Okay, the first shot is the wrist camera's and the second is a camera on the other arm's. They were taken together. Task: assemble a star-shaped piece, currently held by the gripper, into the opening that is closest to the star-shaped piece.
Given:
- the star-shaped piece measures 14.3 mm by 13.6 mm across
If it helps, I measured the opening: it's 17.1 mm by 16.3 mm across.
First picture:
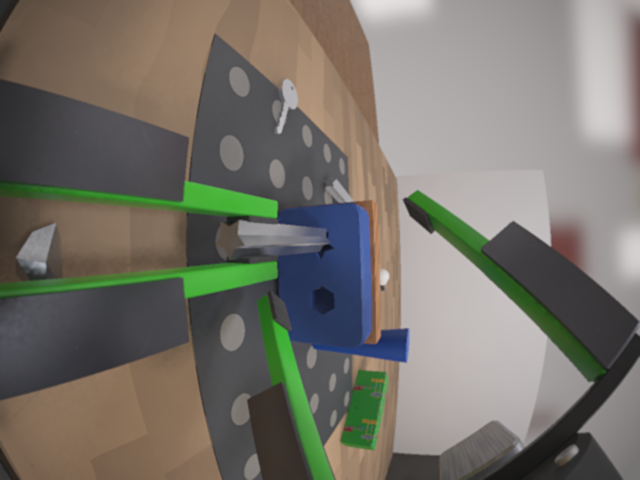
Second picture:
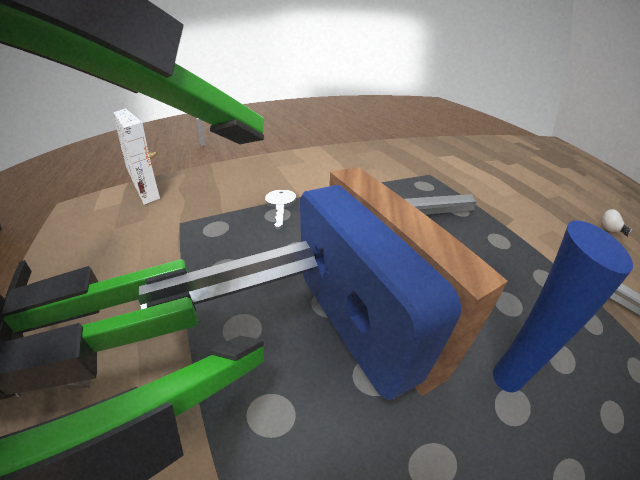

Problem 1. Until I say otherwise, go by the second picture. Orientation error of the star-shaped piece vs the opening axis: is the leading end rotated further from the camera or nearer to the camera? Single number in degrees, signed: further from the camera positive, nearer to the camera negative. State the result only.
0
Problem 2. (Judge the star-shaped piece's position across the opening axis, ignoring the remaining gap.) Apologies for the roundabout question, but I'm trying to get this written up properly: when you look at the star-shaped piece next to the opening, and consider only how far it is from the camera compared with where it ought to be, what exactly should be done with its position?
Move it closer to the camera
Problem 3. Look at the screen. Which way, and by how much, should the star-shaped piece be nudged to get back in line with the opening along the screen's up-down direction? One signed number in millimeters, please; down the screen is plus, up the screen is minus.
+3.2 mm
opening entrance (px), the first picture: [319, 244]
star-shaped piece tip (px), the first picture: [319, 239]
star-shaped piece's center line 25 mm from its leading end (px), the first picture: [300, 238]
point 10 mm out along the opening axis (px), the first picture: [313, 244]
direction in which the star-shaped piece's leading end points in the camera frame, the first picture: [0.35, 0.00, 0.94]
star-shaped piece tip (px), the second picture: [310, 255]
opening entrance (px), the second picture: [319, 260]
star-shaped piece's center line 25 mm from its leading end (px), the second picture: [259, 270]
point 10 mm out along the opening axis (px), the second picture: [299, 266]
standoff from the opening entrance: 3.0 mm
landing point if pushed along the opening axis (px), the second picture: [316, 254]
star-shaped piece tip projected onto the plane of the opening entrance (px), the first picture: [321, 239]
